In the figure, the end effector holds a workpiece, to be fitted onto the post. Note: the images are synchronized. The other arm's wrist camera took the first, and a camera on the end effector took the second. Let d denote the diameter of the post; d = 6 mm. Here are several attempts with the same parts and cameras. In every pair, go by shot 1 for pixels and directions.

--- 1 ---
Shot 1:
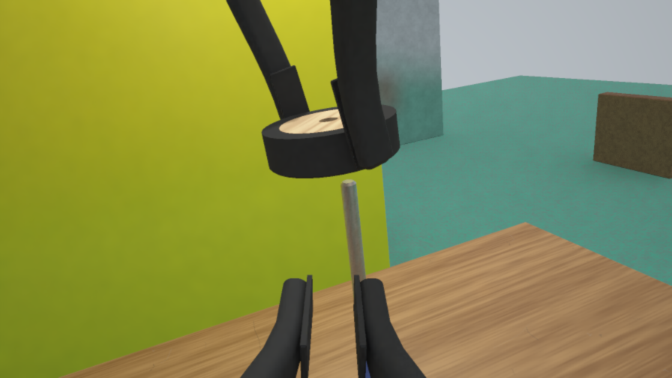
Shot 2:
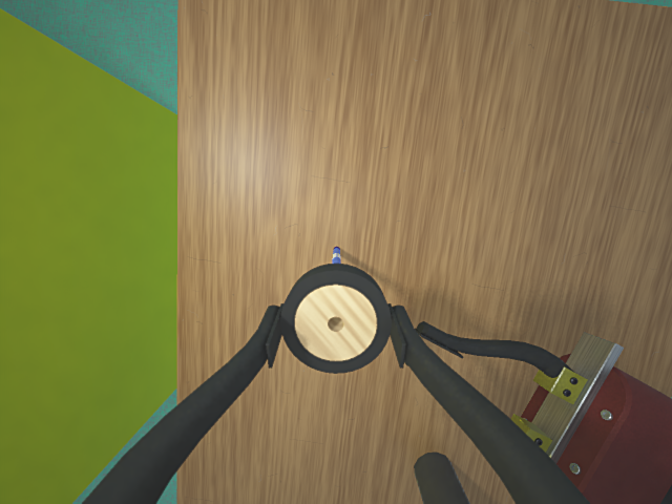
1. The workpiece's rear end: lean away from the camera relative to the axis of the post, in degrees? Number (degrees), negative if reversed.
0
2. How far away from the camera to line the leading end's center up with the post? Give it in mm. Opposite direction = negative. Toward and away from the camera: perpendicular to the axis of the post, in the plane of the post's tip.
+2.2
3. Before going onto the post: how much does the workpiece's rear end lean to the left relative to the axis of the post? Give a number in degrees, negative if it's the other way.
+3
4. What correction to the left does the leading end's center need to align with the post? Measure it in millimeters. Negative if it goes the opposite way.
-3.9
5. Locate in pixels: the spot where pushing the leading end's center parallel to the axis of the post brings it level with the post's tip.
(337, 184)
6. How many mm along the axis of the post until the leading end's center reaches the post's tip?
11.0 mm

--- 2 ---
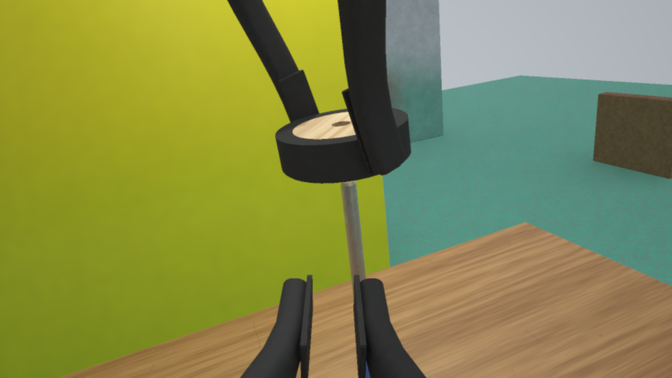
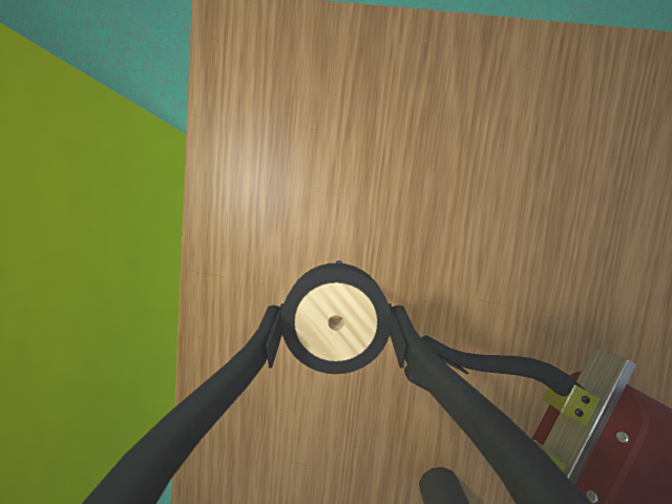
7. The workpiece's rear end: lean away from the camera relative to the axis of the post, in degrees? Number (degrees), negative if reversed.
-2
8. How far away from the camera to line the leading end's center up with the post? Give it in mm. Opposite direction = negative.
-0.1
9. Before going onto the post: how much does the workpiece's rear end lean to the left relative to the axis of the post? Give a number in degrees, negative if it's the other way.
+2
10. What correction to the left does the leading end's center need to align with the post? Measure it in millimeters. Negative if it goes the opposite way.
+0.2
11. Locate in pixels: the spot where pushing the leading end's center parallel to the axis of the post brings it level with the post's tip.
(348, 181)
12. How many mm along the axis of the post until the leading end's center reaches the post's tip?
8.6 mm

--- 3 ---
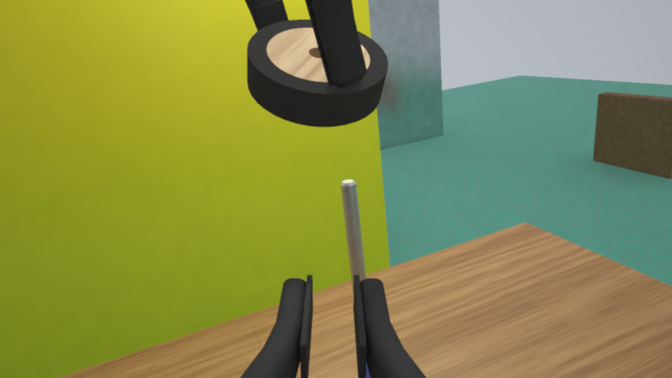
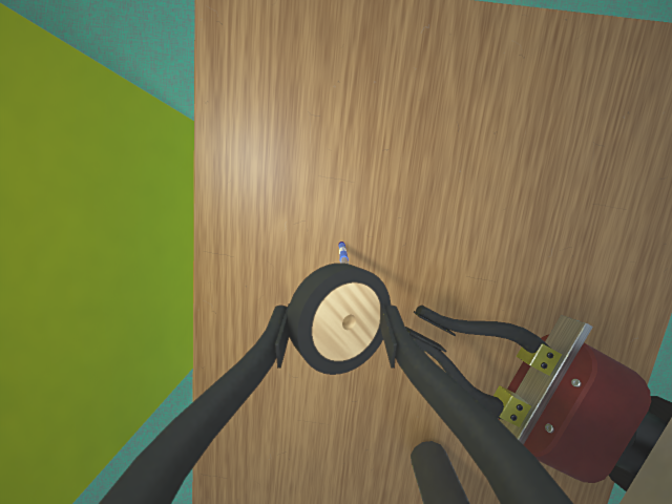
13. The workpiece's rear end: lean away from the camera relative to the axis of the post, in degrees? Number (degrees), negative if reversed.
-27
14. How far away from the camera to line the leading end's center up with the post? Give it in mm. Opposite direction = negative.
-4.8
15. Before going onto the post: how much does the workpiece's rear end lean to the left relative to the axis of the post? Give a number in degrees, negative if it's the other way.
-13
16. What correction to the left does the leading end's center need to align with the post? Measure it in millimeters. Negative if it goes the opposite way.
-7.9
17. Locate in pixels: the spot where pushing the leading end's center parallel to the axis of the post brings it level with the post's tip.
(326, 179)
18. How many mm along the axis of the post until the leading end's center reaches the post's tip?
35.5 mm
